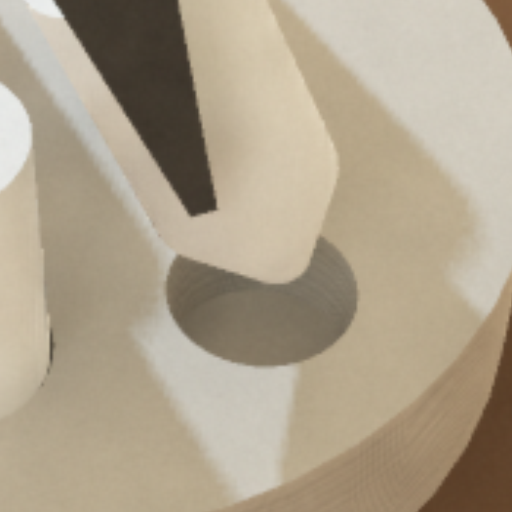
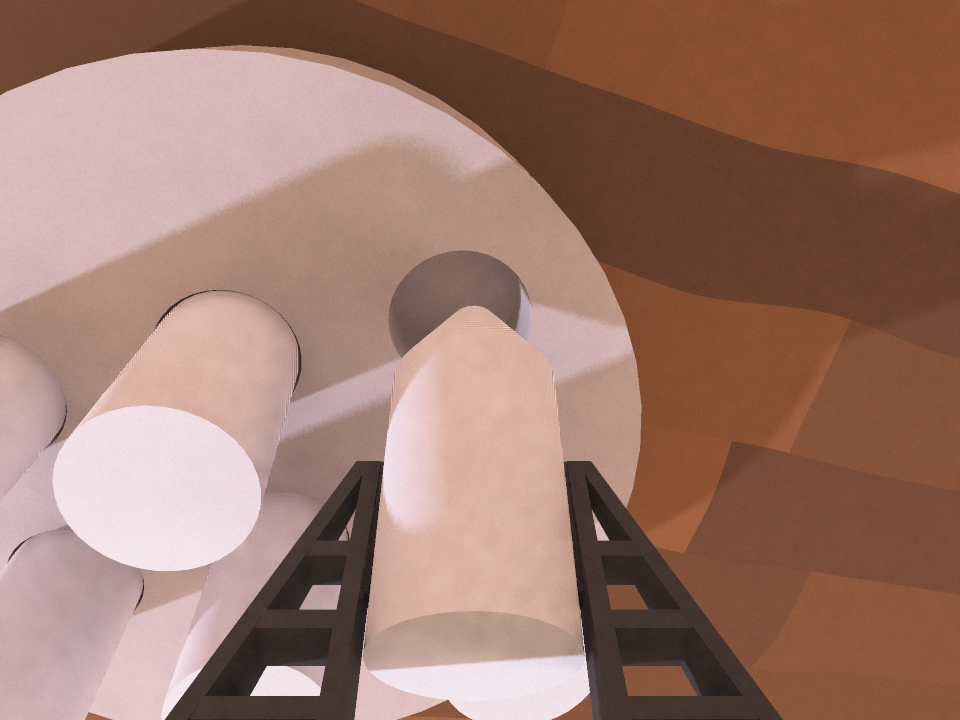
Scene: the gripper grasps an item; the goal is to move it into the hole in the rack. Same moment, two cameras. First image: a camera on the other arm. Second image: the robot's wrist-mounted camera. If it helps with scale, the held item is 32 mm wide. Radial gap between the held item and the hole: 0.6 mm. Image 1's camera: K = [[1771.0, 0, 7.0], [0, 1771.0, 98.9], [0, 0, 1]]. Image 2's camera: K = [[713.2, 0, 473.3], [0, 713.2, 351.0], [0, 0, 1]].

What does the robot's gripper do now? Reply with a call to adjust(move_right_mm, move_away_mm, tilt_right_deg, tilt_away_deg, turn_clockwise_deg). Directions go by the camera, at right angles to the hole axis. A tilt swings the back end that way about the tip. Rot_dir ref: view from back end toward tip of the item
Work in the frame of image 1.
adjust(-3.5, 1.4, 21, -1, 0)
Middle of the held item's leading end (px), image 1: [283, 262]
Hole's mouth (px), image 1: [261, 289]
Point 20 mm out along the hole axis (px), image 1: [264, 213]
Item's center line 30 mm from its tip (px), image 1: [220, 141]
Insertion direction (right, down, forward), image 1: [0.07, 0.71, 0.70]
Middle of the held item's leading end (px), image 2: [473, 322]
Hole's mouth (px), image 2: [460, 320]
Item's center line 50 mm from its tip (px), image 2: [473, 524]
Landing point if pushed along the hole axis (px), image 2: [469, 307]
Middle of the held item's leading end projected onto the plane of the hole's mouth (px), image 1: [281, 297]
